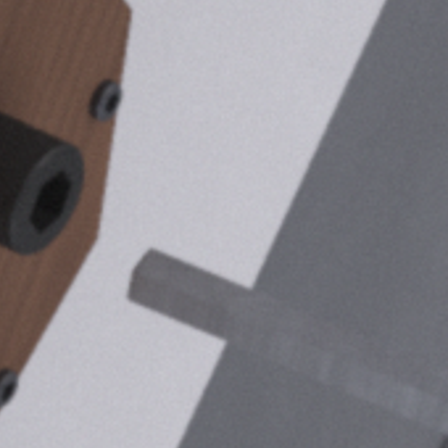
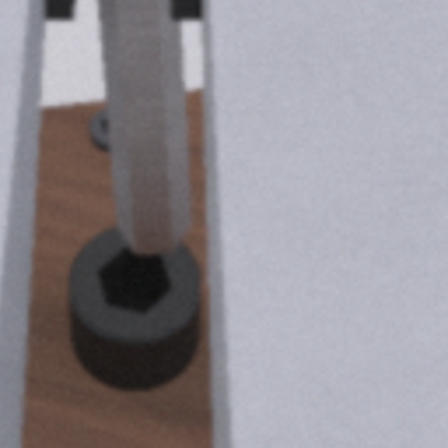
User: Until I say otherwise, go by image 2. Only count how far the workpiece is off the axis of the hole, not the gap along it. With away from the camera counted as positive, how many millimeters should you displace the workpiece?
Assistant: 2.8 mm
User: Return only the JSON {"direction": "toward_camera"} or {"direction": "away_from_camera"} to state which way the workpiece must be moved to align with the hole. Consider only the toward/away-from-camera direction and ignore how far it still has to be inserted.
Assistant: {"direction": "away_from_camera"}
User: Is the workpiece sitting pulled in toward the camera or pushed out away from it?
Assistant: Pulled in toward the camera, 2.8 mm.
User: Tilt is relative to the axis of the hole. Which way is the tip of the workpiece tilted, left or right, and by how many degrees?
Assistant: Right, 2.4 degrees
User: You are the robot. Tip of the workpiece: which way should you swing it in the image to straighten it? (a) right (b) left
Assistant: b
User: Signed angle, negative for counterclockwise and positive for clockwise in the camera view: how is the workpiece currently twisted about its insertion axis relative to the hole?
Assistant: -14.4°
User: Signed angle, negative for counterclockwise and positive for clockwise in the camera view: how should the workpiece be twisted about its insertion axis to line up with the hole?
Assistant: 14.4°
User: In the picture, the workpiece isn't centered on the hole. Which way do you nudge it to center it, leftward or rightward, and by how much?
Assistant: Leftward, 1.9 mm
